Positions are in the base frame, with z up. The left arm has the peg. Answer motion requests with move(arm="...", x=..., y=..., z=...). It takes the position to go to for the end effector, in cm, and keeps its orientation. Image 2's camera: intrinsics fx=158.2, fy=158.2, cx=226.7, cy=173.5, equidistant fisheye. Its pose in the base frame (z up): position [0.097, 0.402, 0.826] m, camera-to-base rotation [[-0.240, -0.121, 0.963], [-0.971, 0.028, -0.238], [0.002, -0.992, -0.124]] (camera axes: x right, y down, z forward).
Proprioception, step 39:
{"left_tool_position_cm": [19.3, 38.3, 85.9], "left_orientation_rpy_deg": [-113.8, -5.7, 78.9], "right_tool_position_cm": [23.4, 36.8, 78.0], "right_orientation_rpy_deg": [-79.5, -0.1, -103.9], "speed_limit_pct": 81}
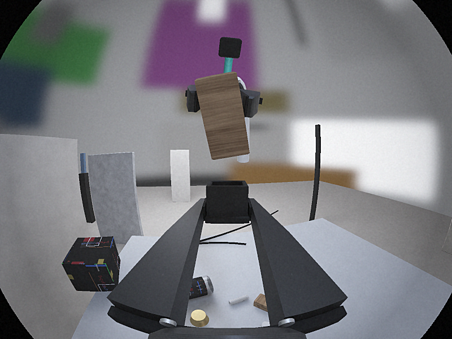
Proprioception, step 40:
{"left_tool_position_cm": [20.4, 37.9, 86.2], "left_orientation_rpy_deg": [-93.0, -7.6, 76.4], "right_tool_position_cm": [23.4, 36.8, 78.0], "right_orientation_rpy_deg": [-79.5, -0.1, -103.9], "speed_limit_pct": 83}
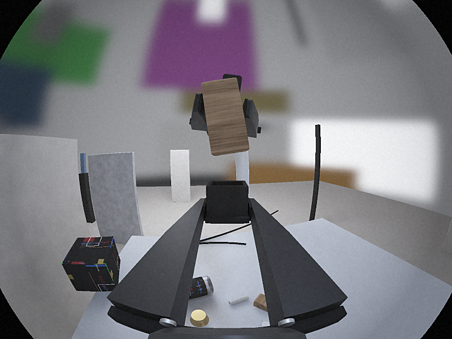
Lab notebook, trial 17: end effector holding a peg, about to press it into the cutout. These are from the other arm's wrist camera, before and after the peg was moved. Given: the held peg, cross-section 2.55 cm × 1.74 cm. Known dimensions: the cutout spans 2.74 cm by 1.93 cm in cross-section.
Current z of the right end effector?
78.0

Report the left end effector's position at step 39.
[19.3, 38.3, 85.9]

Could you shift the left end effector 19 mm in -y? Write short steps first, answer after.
Now at [20.4, 37.9, 86.2]
Move by [0.0, -1.9, 0.0]
x: 20.4 + 0.0 = 20.4
y: 37.9 - 1.9 = 36.0
z: 86.2 + 0.0 = 86.2
Answer: move(arm="left", x=20.4, y=36.0, z=86.2)
